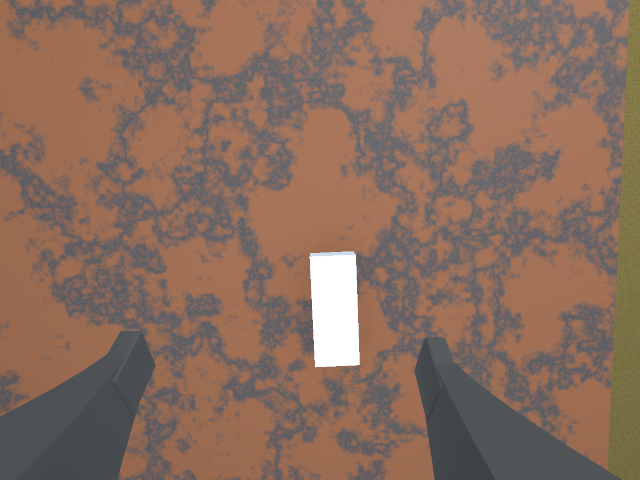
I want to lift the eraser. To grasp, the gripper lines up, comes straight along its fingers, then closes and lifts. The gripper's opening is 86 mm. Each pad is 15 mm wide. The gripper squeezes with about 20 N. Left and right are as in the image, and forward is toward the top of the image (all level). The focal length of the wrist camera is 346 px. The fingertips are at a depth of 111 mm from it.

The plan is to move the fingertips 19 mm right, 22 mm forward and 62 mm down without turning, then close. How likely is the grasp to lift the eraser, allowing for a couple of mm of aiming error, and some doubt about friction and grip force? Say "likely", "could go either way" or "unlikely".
could go either way

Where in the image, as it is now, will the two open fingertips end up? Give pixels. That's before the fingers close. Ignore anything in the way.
(245, 252) and (420, 256)

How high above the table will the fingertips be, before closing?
13 mm

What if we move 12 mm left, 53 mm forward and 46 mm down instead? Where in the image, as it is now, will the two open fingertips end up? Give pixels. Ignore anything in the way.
(165, 186) and (363, 191)

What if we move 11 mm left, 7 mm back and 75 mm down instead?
(196, 303) and (356, 307)

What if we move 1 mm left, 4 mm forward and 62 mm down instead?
(207, 289) and (381, 293)

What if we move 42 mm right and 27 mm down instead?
(287, 320) and (502, 324)
